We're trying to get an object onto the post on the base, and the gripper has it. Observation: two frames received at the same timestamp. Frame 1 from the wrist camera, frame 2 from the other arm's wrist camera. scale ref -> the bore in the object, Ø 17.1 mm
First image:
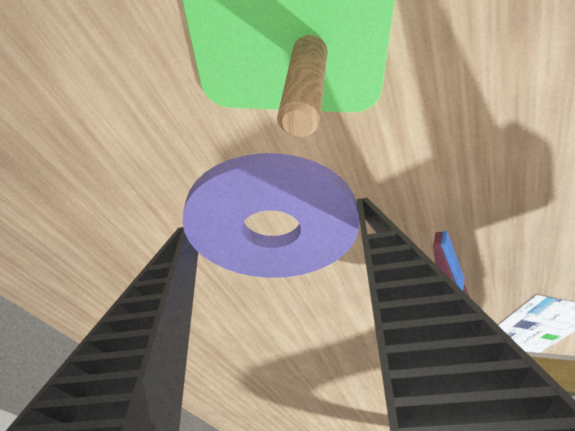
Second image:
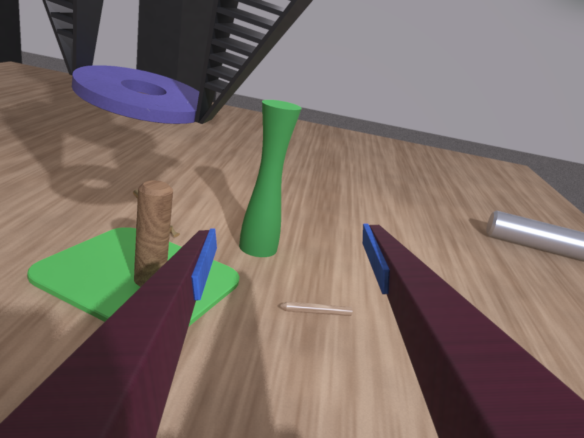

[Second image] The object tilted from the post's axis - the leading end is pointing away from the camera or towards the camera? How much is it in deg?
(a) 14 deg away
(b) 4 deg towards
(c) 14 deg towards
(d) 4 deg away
d
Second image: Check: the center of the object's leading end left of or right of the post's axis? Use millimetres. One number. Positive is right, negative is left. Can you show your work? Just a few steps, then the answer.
Leading end at (142, 99), post at (156, 185)
Gap along the axis ≈ 36.8 mm
Pushed straight on, it lands at (138, 186)
Its miss has a component of 17.8 px left
Scale that way ≈ 2.45 px/mm
Offset = 17.8 / 2.45 = 7.3 mm
=> -7.3
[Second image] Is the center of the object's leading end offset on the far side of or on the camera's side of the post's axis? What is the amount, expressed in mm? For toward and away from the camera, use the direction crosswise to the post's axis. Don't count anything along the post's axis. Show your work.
The second image: leading end at (142, 99), post at (156, 185)
The first image: leading end at (271, 217), post at (297, 123)
Let g be the gap along the axis, d the offset away from the second image's camera, and s the offset to the right in the second image
s ≈ -7.3 mm
In the second image it looks 33.1 mm out along the axis: 0.93 g + 0.37 d + 0.01 s = 33.1
In the first image it looks 28.2 mm out along the axis: 0.61 g - 0.52 d - 0.6 s = 28.2
Solving: g = 36.7 mm, d = -2.7 mm
=> 2.7 mm to the camera's side
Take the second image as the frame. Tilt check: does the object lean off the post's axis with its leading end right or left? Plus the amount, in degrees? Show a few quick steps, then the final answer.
Leading end at (142, 99)
10 mm back along its center line: (146, 73)
If it were straight, that would be at (143, 72)
The difference has a component of 2.7 px right
At about 2.76 px/mm, that's 2.7 / 2.76 = 1.0 mm
Its back end leans asin(1.0 / 10) = 6° that way, so its leading end points left
=> 6 deg left
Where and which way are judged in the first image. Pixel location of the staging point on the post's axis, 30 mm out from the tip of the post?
(286, 186)
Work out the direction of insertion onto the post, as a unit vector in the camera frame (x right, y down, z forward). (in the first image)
[0.12, -0.75, 0.64]
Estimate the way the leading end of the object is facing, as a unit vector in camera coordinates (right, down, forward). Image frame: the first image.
[0.00, -0.75, 0.66]
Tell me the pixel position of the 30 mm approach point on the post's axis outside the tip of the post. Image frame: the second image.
(160, 116)
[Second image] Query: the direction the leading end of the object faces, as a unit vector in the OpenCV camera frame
[-0.28, 0.85, 0.44]
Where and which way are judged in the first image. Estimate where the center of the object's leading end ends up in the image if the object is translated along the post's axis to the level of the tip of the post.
(287, 138)
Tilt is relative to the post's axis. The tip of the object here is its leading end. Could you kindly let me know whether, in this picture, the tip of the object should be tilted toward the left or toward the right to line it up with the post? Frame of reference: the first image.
The tip should be tilted toward the right.
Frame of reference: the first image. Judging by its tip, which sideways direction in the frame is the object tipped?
Left
